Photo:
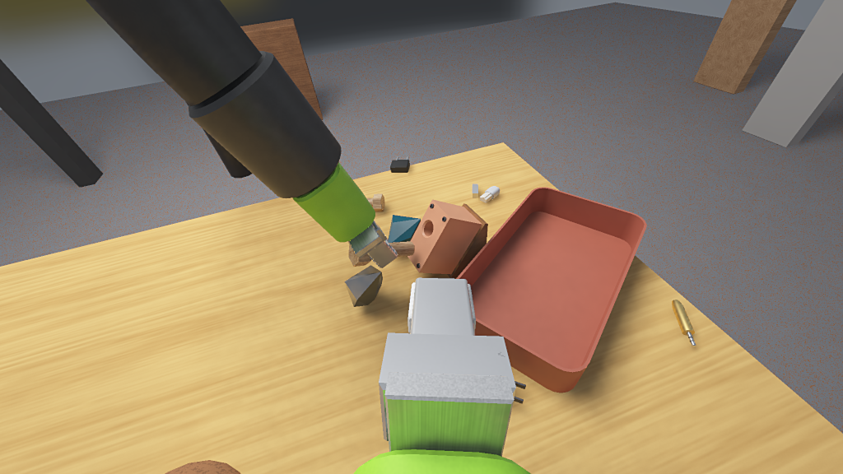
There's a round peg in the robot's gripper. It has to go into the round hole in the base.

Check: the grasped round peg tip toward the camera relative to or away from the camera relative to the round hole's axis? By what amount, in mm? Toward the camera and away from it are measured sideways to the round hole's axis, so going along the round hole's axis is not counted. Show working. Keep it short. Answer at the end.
Tip at [412, 248], round hole at [427, 228]
Gap along the axis ≈ 8.1 mm
Pushed straight in, it lands at [417, 249]
Its miss has a component of 7.0 px away from the camera
Scale that way ≈ 0.57 px/mm
Offset = 7.0 / 0.57 = 12.3 mm
Answer: 12.3 mm away
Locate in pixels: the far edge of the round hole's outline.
[422, 228]
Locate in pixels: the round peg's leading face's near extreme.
[415, 249]
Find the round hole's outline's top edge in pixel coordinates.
[428, 221]
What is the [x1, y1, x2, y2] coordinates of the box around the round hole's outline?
[422, 221, 432, 236]
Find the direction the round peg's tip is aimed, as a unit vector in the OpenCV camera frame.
[0.80, -0.04, 0.60]
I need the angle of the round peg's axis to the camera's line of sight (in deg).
55
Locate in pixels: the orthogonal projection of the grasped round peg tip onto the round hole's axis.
[421, 227]
